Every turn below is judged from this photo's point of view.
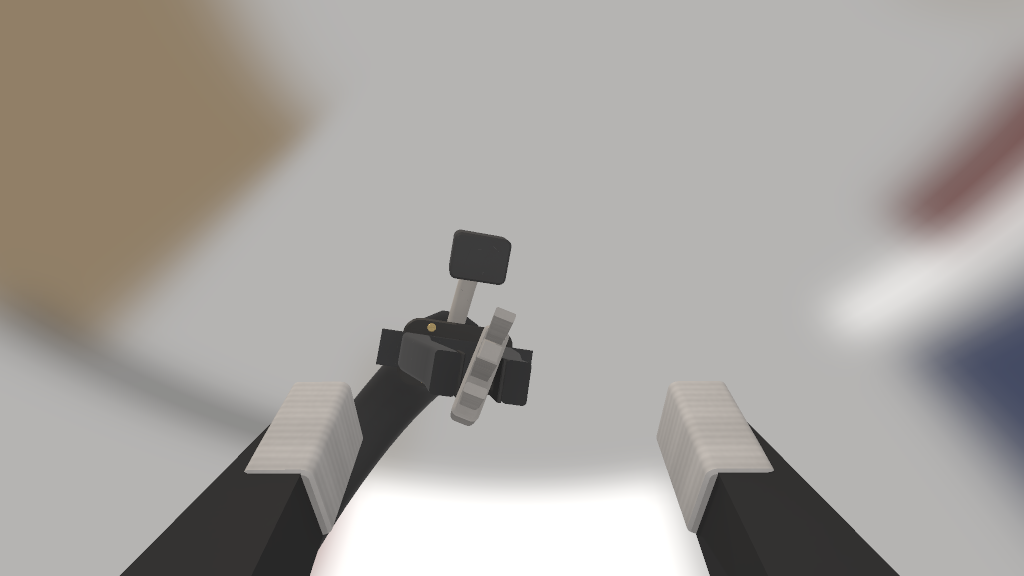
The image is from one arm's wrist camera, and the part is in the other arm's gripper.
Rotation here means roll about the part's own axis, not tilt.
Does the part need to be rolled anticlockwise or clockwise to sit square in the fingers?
anticlockwise

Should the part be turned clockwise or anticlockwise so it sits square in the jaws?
anticlockwise
